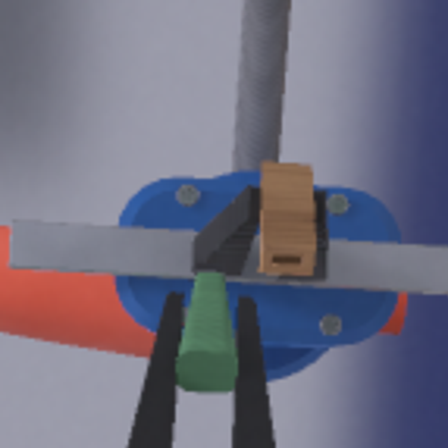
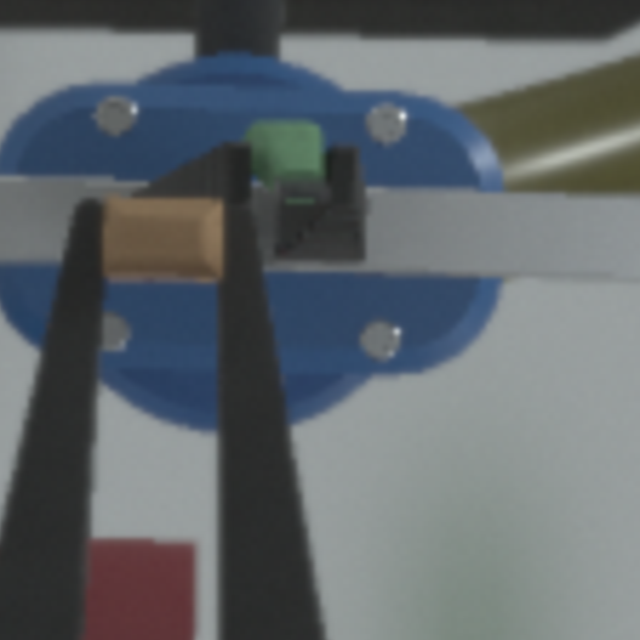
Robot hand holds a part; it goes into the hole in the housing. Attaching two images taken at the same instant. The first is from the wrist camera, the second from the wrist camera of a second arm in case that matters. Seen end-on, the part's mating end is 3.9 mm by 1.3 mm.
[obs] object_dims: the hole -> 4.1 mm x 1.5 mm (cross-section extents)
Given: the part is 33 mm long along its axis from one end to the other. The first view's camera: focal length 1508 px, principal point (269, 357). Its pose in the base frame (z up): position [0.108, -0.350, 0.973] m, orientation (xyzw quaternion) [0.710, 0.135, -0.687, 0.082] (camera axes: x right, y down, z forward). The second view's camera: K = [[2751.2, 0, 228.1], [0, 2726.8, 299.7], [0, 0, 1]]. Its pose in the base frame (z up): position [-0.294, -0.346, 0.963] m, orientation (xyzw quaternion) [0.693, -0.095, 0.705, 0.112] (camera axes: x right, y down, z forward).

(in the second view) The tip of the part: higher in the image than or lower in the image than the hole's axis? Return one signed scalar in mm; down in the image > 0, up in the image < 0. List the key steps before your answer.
Tip at (304, 195), hole at (163, 246)
Gap along the axis ≈ 9.9 mm
Pushed straight in, it lands at (311, 189)
Its miss has a component of 57.0 px up in the image
Scale that way ≈ 13.41 px/mm
Offset = 57.0 / 13.41 = 4.3 mm
So: -4.3

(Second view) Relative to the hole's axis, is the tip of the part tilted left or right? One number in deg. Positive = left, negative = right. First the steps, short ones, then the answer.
Tip at (304, 195)
30 mm back along its center line: (285, 153)
If it were straight, that would be at (286, 210)
The difference has a component of 1.8 px left
At about 11.31 px/mm, that's 1.8 / 11.31 = 0.2 mm
Its back end leans asin(0.2 / 30) = 0° that way
So: 0

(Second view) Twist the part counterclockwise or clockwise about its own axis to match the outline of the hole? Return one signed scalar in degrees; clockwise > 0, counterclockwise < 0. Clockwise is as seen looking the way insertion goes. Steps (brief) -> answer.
Across its tip, its midline runs from (289, 195) to (318, 196)
Matched to the hole, that would run from (289, 195) to (318, 196)
So it's rolled about 0°
So: 0

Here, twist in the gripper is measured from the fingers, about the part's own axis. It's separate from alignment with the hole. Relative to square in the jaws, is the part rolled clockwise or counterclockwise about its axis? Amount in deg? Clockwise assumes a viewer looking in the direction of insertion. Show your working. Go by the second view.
Across its tip, its midline runs from (289, 195) to (318, 196)
Square in the fingers, that would run from (289, 195) to (318, 196)
So it's rolled about 0°
So: 0°

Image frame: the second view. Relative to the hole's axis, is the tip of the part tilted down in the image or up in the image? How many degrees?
10° down

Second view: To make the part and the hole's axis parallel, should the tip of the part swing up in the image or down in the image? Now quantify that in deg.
10° up
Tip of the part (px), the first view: (210, 265)
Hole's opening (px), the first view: (287, 260)
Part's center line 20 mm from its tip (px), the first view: (208, 325)
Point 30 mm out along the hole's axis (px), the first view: (290, 385)
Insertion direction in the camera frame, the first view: [0.00, -0.57, 0.82]
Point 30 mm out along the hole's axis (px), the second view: (163, 255)
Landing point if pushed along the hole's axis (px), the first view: (212, 227)
